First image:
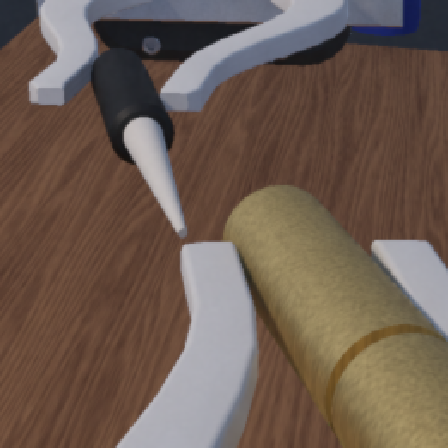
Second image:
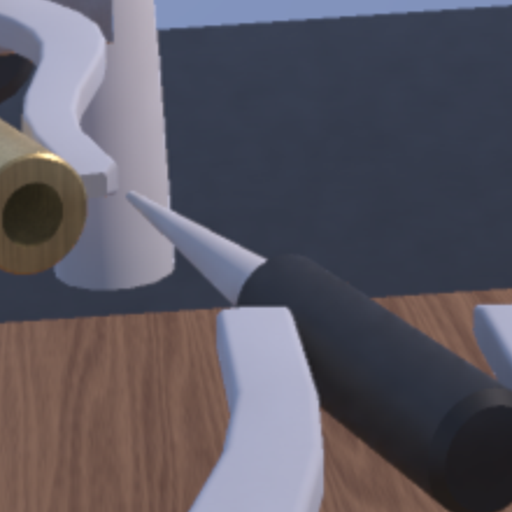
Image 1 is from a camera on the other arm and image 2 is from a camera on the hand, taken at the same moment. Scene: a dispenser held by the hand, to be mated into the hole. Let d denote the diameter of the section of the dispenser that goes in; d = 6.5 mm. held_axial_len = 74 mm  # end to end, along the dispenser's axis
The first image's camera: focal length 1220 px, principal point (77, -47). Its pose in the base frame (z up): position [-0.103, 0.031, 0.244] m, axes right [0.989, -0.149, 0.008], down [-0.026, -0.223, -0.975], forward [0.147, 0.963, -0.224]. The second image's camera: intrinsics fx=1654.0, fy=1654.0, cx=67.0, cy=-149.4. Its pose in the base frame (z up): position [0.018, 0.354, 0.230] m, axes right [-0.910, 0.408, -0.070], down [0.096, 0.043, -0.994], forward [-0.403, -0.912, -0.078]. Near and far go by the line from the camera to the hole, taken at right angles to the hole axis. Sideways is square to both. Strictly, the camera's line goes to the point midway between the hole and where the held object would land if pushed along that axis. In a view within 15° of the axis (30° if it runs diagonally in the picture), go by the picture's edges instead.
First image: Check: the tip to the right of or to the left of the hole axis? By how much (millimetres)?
12.2 mm left
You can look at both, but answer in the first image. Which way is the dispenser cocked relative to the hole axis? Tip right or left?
Left
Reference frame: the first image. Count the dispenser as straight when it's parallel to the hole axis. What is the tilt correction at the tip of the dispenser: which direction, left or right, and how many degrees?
Right, 4°
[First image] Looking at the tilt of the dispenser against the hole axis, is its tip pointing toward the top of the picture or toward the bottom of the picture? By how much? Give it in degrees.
1° down
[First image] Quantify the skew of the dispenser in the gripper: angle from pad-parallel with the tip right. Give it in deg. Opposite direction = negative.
21
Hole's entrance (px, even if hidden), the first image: (276, 237)
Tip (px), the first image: (182, 233)
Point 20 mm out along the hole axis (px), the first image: (234, 183)
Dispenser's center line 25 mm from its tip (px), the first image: (155, 165)
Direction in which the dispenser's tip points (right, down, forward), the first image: [0.08, 0.19, -0.98]
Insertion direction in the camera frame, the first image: [0.15, 0.17, -0.97]
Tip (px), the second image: (131, 196)
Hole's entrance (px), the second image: (32, 214)
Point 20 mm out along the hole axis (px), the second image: (104, 268)
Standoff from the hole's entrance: 1.9 mm
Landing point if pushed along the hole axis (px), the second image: (124, 191)
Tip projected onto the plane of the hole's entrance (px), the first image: (186, 238)
